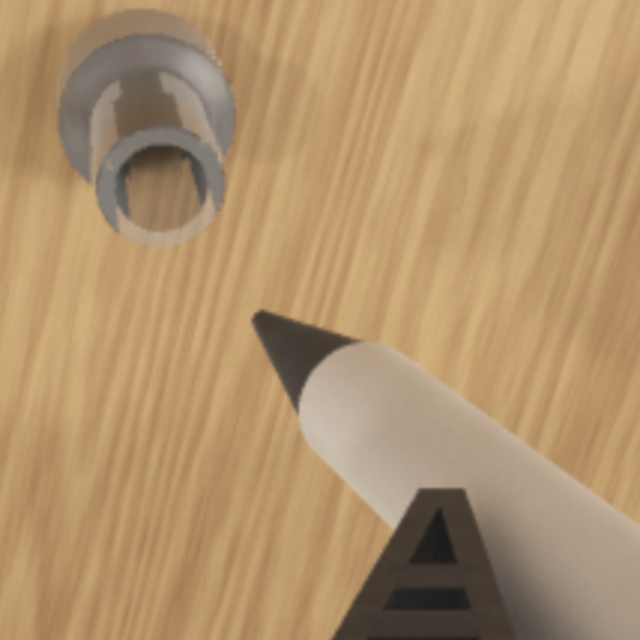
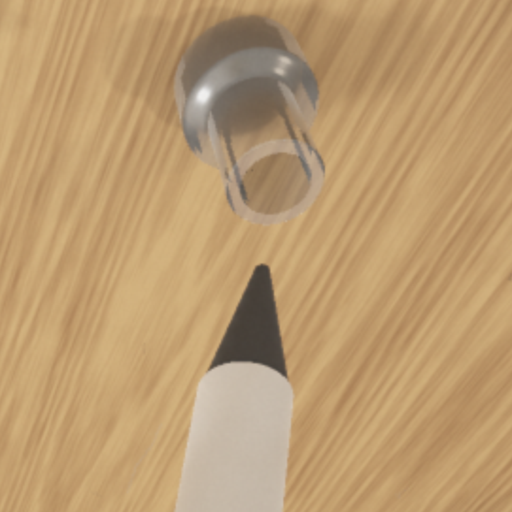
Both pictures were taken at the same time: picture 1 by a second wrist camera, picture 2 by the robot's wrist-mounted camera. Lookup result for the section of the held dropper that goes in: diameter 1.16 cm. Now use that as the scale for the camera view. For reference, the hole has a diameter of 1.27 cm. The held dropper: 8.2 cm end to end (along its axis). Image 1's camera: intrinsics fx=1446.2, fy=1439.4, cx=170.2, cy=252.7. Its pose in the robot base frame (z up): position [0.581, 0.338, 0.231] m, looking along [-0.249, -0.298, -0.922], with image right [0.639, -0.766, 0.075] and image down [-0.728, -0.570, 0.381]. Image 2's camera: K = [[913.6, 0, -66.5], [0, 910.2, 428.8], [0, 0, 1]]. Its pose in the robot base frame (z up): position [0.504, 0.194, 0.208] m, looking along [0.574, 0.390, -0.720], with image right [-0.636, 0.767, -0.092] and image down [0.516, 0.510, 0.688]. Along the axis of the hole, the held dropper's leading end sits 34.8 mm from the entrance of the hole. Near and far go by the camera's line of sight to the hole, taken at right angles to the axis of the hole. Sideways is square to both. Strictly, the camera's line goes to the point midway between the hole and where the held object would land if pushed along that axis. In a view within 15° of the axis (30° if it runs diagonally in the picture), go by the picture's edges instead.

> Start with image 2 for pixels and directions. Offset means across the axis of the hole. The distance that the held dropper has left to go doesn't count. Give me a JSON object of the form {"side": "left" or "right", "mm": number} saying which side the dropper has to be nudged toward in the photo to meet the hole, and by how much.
{"side": "right", "mm": 6.2}

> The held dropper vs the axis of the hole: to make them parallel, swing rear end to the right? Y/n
yes

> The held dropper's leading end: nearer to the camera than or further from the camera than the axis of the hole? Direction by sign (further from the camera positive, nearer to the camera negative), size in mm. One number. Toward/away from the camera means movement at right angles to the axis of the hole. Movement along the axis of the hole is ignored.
-7.5
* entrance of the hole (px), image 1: (161, 188)
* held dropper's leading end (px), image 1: (261, 319)
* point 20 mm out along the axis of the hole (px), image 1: (172, 243)
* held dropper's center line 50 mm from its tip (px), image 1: (472, 499)
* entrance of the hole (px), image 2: (275, 184)
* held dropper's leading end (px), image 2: (262, 269)
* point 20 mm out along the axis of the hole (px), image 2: (296, 242)
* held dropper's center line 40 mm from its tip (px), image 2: (234, 463)
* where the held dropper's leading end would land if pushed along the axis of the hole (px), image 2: (230, 163)
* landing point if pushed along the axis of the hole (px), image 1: (227, 212)
